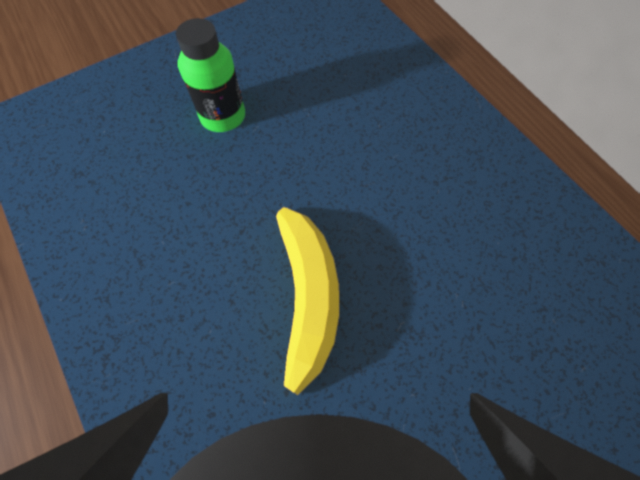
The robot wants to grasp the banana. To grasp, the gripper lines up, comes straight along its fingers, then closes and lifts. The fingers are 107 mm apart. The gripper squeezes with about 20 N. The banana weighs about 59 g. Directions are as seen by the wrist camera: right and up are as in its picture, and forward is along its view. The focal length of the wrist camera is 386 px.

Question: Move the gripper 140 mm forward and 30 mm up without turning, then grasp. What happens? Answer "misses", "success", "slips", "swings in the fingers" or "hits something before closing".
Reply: success

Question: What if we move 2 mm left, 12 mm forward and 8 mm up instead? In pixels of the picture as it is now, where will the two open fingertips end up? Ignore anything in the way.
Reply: [174, 369] and [451, 369]

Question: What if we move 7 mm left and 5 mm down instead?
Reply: [147, 416] and [449, 417]
